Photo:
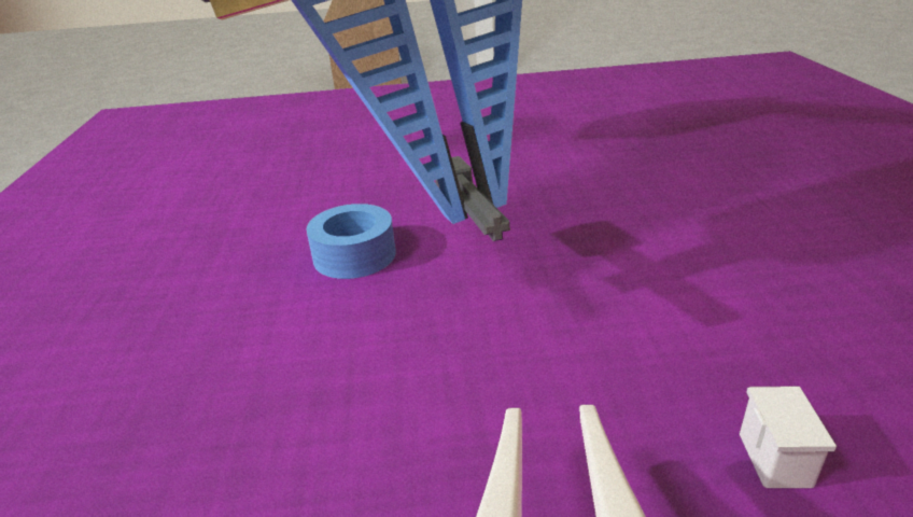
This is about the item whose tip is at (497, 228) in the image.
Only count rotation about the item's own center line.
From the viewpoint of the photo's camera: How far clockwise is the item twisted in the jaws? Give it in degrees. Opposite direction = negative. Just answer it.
9
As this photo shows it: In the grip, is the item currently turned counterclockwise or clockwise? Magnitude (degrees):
9 degrees clockwise
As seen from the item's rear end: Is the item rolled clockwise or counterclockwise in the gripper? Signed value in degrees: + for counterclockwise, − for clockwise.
9
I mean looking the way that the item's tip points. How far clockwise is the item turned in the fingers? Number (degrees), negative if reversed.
-9
